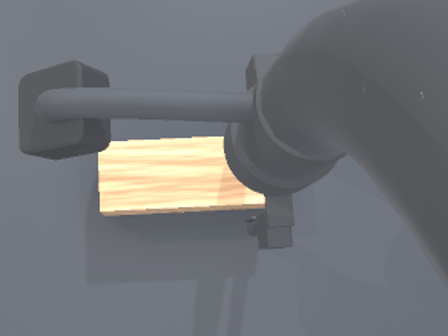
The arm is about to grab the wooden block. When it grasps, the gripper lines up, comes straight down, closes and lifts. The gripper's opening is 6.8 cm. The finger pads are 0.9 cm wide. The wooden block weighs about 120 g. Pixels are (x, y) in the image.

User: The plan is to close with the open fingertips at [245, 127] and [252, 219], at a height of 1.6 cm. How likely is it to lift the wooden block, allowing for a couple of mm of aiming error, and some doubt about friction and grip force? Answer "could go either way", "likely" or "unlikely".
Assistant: likely
